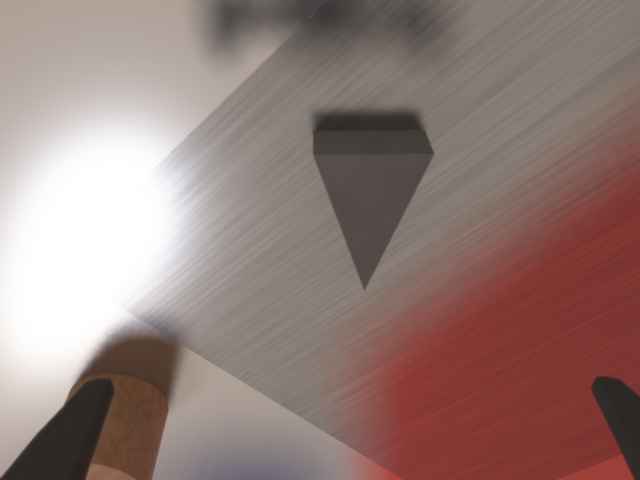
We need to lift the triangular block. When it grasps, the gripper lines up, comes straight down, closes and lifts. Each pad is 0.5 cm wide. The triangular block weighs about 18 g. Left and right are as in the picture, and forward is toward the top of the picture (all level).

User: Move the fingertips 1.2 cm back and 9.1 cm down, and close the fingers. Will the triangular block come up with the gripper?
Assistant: Yes

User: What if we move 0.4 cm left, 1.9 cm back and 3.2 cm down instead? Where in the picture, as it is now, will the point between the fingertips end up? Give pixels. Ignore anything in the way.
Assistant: (330, 330)

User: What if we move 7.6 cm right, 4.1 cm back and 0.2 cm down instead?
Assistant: (638, 471)

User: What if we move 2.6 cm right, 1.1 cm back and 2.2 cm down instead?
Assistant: (449, 338)
